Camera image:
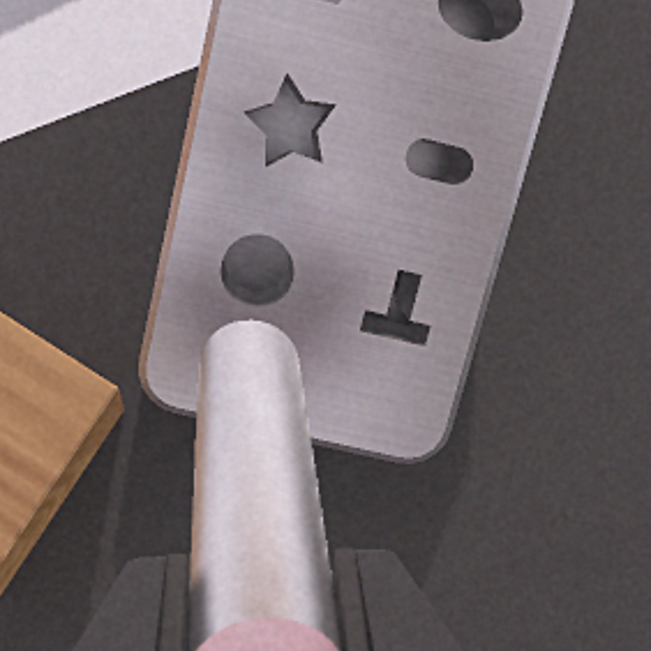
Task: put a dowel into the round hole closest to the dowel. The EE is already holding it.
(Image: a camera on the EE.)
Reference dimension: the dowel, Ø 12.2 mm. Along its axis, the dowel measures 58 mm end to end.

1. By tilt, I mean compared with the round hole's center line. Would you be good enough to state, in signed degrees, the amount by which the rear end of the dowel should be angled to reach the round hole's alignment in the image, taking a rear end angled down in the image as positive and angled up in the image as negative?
-13°
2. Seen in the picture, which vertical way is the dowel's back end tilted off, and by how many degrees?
Down, 13°
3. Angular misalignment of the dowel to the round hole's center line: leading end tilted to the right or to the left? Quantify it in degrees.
1 degree left
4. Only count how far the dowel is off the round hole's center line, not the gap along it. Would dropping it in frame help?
No
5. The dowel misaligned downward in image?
Yes
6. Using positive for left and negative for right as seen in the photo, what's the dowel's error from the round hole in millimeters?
+1.1 mm
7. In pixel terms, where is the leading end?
(249, 367)
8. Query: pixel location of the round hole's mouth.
(257, 271)
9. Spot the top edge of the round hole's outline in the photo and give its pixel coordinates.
(256, 234)
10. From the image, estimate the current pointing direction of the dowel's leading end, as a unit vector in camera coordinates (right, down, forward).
[-0.07, -0.49, 0.87]
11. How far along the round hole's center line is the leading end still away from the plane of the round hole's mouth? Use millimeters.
Hard to tell when looking along the axis: about 61 to 84 mm. A side view would settle it.
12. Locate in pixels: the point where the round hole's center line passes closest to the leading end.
(258, 347)
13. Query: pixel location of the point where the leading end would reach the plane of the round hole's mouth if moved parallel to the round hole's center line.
(251, 284)
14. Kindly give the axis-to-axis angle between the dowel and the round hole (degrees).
13
